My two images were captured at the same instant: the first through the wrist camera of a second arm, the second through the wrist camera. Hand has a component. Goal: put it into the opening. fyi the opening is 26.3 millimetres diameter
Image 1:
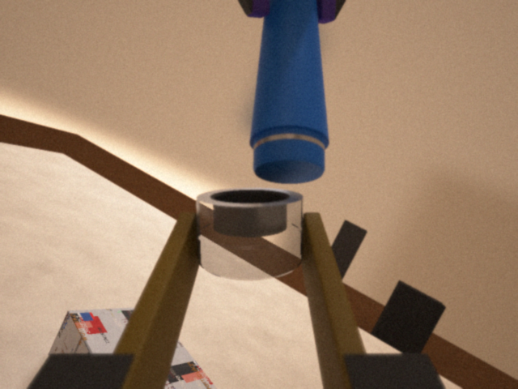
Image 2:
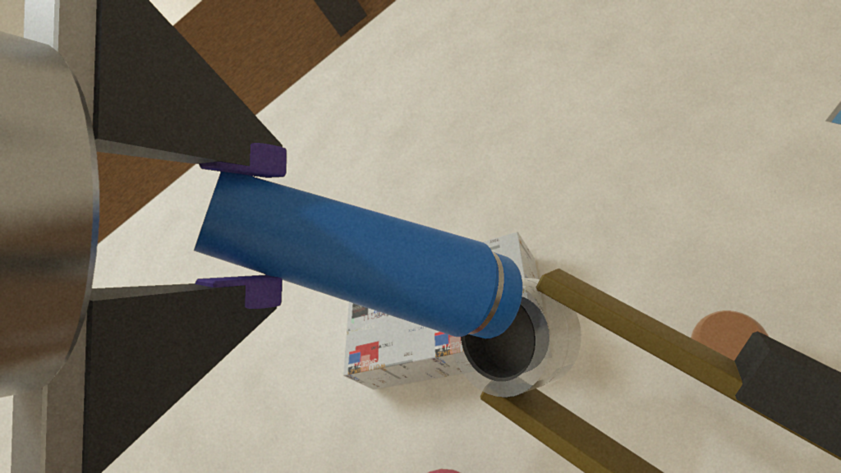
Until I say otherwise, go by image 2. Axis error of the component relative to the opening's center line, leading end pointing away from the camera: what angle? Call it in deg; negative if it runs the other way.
-20

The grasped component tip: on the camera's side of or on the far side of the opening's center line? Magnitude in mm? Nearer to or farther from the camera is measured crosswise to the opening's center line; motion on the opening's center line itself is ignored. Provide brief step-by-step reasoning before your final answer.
Image 2: leading end at [496, 297], opening at [495, 336]
Image 1: leading end at [288, 173], opening at [250, 195]
Let g be the gap along the axis, d the offset away from image 2's camera, and s the offset downward in image 2
s ≈ -11.9 mm
In image 2 it looks -2.3 mm out along the axis: 0.54 g + 0.84 d + 0.06 s = -2.3
In image 1 it looks 7.9 mm out along the axis: 0.98 g + 0.14 d - 0.1 s = 7.9
Solving: g = 7.8 mm, d = -6.9 mm
Final answer: 6.9 mm to the camera's side

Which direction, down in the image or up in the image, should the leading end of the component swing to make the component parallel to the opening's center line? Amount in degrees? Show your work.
Leading end at [496, 297]
50 mm back along its center line: [344, 250]
If it were straight, that would be at [377, 302]
The difference has a component of 61.2 px up in the image
At about 4.06 px/mm, that's 61.2 / 4.06 = 15.1 mm
Its rear end leans asin(15.1 / 50) = 18° that way, so its leading end points down in the image
Final answer: 18° up

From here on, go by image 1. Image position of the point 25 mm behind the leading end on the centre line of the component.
[289, 111]

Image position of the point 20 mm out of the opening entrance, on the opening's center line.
[249, 138]

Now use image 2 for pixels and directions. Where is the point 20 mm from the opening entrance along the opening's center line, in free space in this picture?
[458, 342]

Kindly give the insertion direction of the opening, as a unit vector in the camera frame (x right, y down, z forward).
[0.66, 0.07, 0.75]

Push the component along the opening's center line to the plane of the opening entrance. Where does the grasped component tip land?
[509, 296]

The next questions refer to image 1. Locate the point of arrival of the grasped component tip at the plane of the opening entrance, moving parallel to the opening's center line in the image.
[288, 194]

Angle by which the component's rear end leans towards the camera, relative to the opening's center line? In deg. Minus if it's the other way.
-27

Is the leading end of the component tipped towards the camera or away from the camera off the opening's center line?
towards
